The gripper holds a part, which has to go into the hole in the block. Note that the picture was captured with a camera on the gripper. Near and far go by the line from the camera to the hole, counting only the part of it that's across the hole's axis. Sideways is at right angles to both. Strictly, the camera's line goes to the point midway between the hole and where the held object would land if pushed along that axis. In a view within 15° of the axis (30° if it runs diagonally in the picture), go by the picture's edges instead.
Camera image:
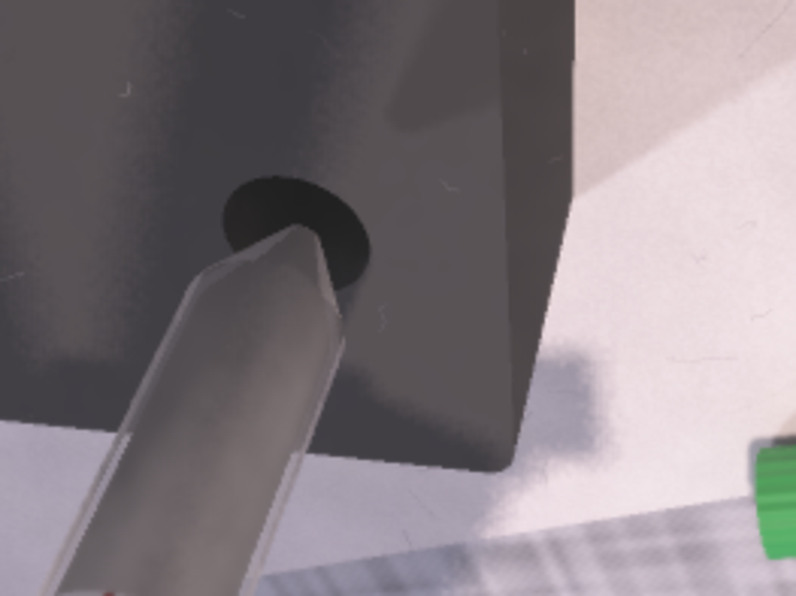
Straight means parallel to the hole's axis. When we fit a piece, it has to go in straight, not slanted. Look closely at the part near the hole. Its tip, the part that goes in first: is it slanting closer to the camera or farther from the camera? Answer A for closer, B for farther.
B

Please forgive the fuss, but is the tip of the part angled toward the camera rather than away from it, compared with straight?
No

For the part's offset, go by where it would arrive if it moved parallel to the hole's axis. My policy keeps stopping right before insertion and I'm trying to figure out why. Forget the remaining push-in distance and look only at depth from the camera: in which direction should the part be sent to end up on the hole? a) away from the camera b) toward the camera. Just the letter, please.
a

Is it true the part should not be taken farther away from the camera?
No
